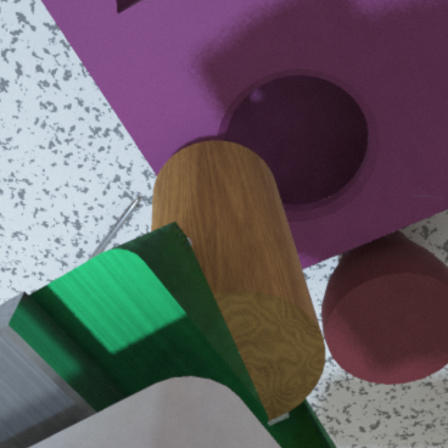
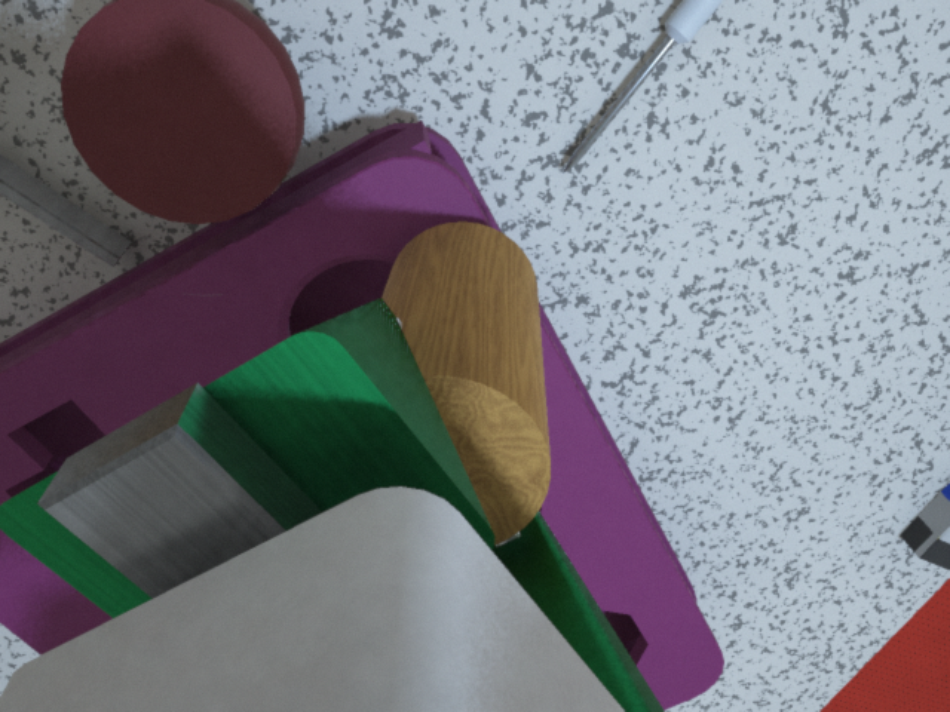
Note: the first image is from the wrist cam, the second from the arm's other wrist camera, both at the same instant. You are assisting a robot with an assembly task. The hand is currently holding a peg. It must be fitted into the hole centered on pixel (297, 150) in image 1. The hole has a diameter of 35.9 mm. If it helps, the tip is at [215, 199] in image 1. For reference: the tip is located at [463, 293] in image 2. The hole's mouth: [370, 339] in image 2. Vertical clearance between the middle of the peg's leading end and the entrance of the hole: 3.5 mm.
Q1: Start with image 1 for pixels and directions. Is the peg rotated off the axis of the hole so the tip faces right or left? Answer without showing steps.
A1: left
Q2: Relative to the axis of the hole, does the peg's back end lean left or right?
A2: right
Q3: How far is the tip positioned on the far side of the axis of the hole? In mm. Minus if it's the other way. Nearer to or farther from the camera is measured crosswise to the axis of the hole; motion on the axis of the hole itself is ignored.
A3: +12.4
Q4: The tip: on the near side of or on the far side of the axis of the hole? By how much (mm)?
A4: far side, 12.4 mm
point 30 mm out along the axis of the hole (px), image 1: [302, 208]
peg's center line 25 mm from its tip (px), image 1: [222, 251]
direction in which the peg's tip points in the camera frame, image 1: [-0.11, -0.56, 0.82]
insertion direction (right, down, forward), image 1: [0.01, -0.56, 0.83]
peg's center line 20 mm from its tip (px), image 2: [457, 336]
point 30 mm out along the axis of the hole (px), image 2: [365, 413]
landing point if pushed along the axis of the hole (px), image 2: [461, 286]
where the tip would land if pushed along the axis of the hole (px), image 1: [216, 192]
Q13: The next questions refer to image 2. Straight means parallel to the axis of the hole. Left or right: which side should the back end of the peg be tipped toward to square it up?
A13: Right
